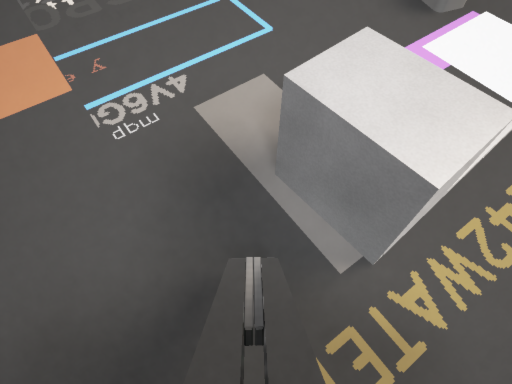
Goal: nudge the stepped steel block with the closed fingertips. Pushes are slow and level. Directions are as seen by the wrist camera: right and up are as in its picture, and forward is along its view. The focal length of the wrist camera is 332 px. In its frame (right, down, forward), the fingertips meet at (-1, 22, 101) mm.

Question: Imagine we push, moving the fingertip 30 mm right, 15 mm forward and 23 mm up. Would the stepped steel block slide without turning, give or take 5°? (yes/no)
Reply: yes

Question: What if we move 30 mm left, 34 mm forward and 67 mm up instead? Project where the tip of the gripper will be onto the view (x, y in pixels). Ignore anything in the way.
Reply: (180, 81)
